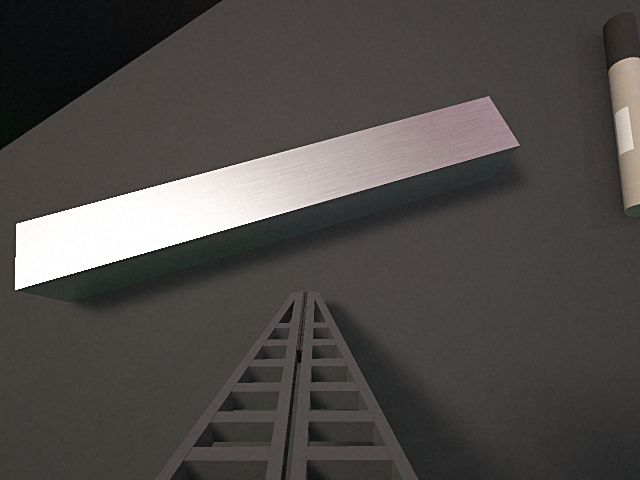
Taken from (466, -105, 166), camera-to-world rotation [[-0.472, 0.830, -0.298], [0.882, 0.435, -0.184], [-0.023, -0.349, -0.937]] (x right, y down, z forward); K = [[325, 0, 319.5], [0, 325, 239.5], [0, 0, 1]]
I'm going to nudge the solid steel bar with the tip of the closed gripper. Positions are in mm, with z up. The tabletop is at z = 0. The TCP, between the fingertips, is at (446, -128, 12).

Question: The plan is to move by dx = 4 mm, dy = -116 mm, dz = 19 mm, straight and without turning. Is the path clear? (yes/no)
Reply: no

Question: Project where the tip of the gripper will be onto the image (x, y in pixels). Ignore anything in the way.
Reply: (88, 185)
